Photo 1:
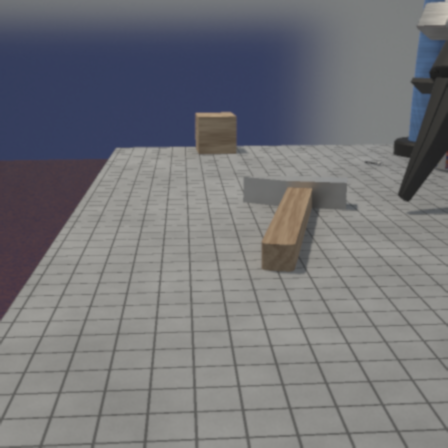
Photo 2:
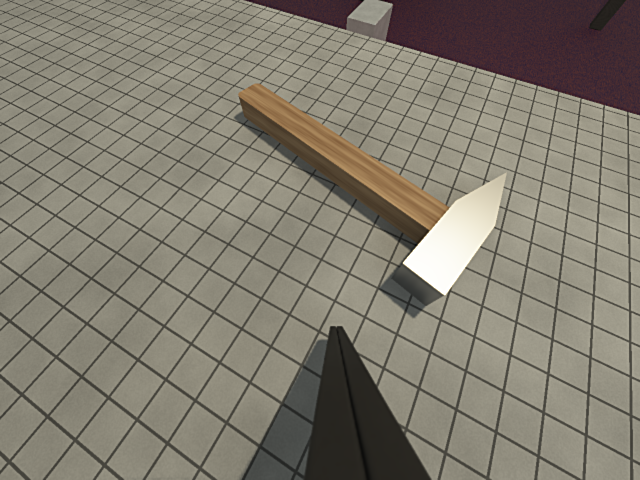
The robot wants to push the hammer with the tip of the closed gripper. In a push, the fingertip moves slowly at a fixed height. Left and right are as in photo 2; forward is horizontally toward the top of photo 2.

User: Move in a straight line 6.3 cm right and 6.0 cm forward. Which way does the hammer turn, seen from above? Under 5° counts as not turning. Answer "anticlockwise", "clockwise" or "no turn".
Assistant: no turn

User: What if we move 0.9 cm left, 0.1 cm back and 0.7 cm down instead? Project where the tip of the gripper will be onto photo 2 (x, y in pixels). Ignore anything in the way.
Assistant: (318, 339)
